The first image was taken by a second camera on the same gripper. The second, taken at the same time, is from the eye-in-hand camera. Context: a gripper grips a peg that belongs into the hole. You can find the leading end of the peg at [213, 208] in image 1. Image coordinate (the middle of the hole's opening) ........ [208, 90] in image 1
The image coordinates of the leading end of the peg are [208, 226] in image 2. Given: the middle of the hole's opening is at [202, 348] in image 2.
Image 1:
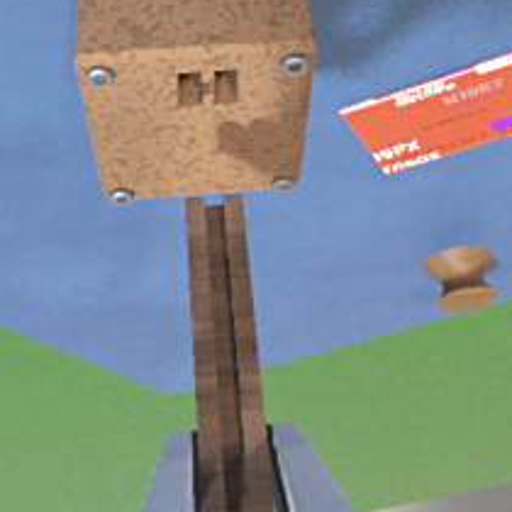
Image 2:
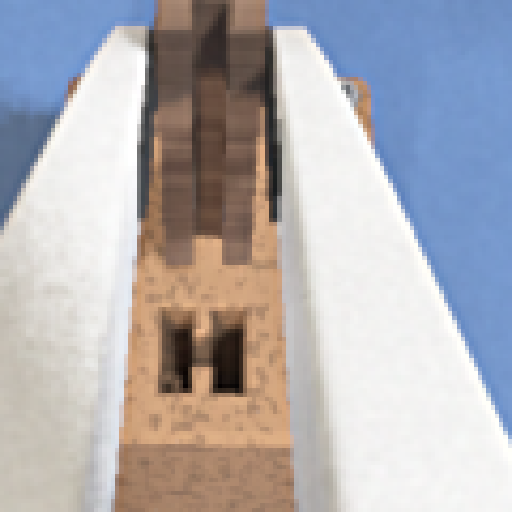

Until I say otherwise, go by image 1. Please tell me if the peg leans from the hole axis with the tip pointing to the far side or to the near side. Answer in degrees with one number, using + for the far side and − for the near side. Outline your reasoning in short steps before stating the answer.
If it were straight, the peg would be seen about 62° from end-on
It's seen about 62° from end-on
Its back end leans 62 - 62 = 0°
Final answer: 0
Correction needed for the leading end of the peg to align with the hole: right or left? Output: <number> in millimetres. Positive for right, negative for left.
1.0
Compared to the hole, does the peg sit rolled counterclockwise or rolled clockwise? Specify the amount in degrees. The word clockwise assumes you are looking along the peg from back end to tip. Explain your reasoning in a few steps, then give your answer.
Across its tip, its midline runs from [187, 210] to [239, 206]
Matched to the hole, that would run from [187, 210] to [239, 206]
So it's rolled about 0°
Final answer: 0°
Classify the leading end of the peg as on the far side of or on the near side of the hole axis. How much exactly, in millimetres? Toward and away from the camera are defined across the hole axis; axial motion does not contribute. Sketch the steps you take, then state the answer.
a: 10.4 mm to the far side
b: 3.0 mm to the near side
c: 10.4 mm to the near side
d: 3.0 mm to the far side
Image 1: tip at [213, 208], hole at [208, 90]
Image 2: tip at [208, 226], hole at [202, 348]
Let g be the gap along the axis, d the offset away from image 1's camera, and s the offset to the right in image 1
s ≈ -1.0 mm
In image 1 it looks 26.7 mm out along the axis: 0.82 g + 0.58 d = 26.7
In image 2 it looks 18.1 mm out along the axis: 0.33 g + 0.94 d - 0.02 s = 18.1
Solving: g = 25.2 mm, d = 10.4 mm
Final answer: a
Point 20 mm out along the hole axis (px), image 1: [214, 164]
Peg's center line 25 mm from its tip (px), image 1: [222, 316]
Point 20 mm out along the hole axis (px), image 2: [202, 304]
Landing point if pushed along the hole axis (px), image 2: [207, 287]
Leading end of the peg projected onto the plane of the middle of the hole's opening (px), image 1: [206, 115]
